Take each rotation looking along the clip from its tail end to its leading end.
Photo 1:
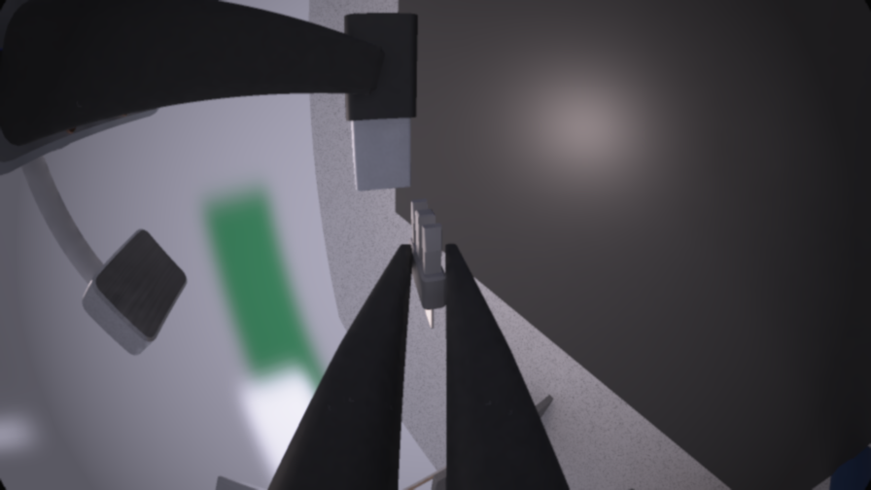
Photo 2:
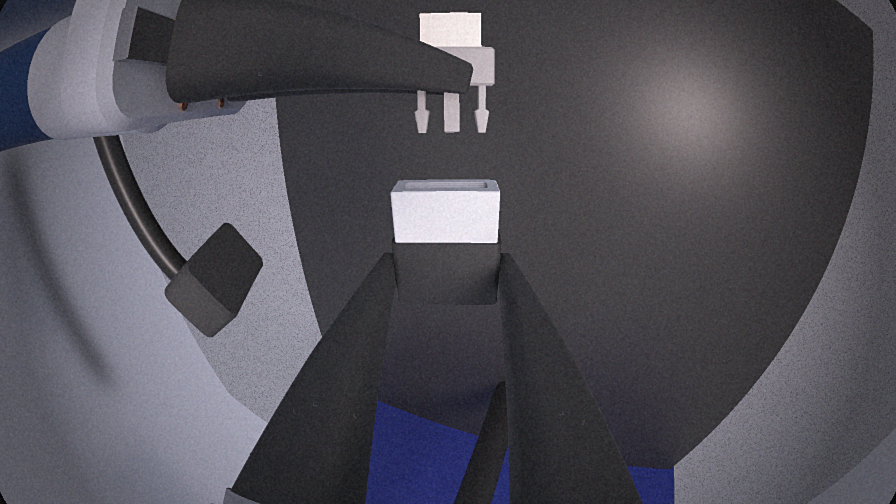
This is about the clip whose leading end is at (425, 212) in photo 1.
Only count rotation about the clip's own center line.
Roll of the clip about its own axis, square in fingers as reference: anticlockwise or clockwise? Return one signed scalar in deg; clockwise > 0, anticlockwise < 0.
15
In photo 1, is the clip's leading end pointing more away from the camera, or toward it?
Toward
